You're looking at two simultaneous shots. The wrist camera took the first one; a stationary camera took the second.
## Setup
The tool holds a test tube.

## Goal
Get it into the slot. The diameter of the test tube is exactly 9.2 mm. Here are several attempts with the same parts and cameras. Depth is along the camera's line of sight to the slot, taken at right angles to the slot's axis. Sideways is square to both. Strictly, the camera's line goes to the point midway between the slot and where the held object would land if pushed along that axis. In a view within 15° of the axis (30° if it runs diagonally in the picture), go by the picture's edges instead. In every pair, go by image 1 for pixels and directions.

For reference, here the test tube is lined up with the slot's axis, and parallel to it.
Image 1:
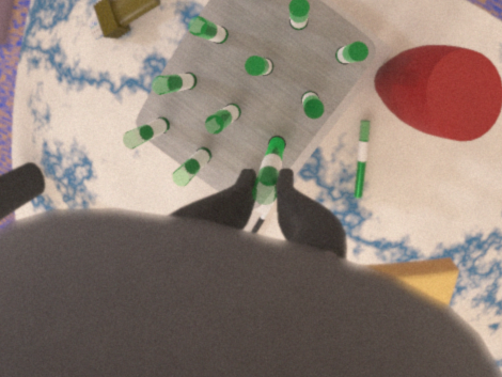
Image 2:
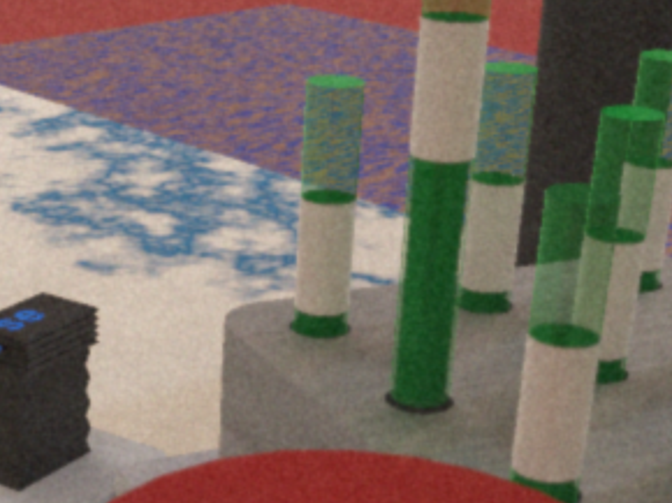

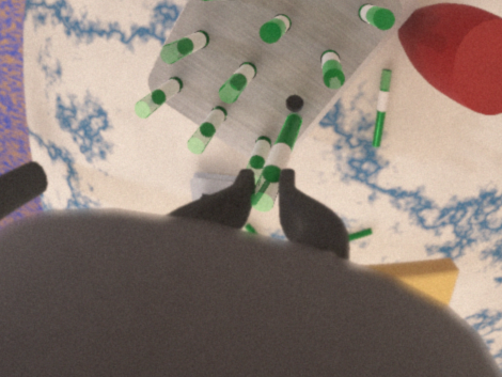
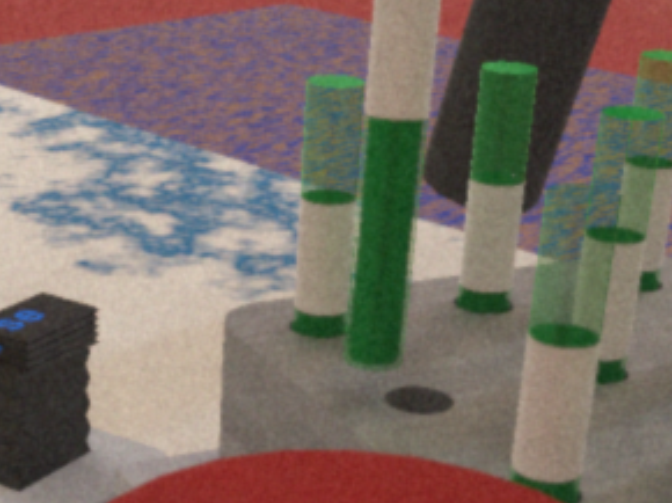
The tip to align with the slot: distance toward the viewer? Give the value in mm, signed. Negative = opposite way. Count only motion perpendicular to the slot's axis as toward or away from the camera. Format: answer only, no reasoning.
8
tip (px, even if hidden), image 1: [294, 119]

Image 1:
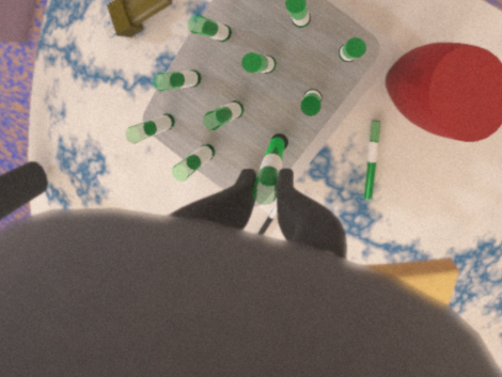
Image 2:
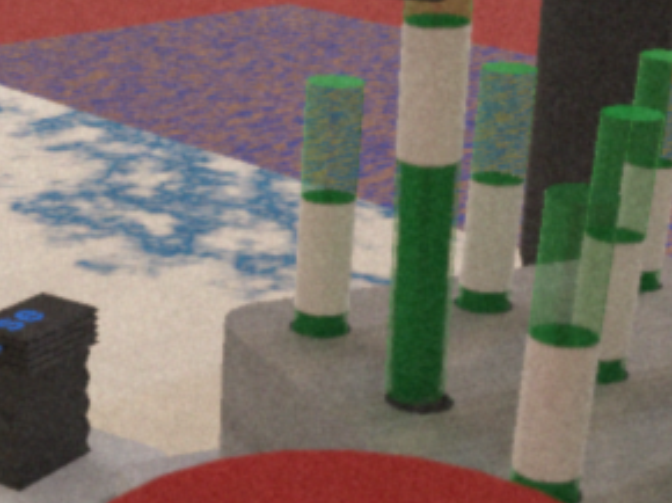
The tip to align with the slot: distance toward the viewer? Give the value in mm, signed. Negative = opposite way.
2
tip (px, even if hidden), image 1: [277, 144]

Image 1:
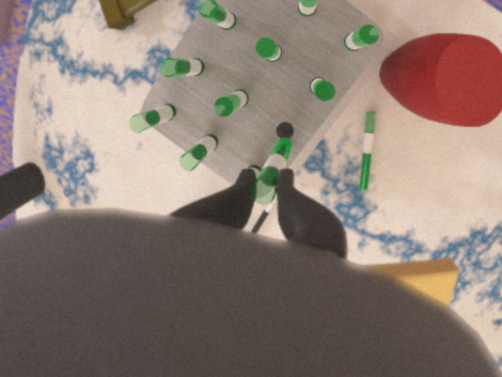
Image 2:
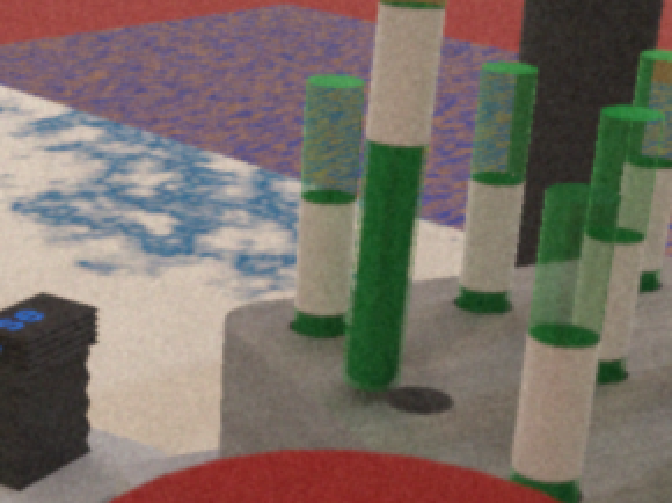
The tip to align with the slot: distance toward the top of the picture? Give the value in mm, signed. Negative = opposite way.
8
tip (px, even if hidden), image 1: [284, 144]
